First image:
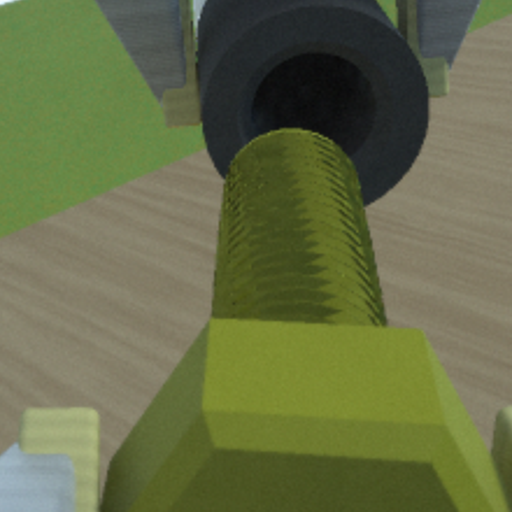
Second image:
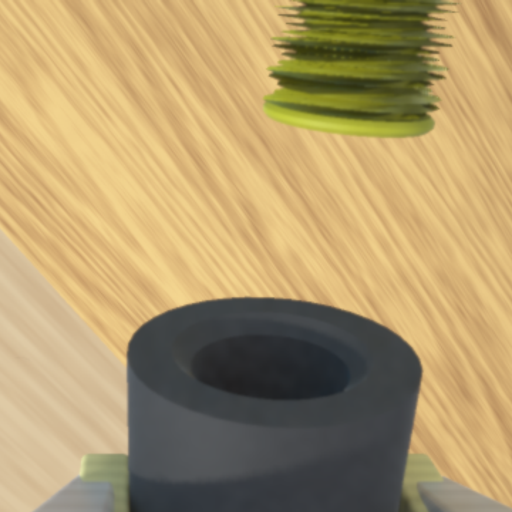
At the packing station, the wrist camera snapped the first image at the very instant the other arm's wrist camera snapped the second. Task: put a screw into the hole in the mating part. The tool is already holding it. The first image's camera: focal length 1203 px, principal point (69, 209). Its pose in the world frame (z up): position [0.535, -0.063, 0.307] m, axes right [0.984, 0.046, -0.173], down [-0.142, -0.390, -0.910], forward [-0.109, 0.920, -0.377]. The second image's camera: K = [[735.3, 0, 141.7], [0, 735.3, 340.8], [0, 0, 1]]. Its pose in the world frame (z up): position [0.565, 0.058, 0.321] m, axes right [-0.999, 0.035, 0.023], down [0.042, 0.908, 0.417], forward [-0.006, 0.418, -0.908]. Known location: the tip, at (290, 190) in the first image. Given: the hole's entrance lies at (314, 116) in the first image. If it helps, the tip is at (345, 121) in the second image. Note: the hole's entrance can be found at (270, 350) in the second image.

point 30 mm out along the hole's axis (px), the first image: (344, 200)
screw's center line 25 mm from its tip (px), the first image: (294, 282)
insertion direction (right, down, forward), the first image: [0.08, -0.38, 0.92]
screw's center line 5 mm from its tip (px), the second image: (356, 64)
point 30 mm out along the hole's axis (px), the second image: (294, 41)
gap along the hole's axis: 23.1 mm
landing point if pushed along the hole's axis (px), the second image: (320, 347)
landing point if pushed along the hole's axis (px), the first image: (274, 127)

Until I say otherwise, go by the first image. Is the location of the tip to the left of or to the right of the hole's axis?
left

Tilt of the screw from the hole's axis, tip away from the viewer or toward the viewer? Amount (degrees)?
1.5° away

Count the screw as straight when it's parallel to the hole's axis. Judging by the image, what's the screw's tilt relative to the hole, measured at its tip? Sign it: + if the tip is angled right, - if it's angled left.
3.8°

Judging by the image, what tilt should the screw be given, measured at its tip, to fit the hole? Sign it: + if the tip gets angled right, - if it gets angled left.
-3.8°
